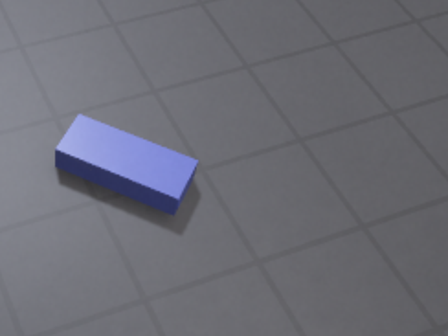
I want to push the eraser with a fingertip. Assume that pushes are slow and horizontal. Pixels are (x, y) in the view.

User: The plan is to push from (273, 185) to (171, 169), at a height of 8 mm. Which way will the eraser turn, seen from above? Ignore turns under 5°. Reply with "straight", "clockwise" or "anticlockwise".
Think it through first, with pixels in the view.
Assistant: In the view, it goes mostly left.
The center of mass is at (125, 163).
The push's line passes through the center of mass.
Pushing left, through the center of mass, slides it with almost no turn.
Answer: straight
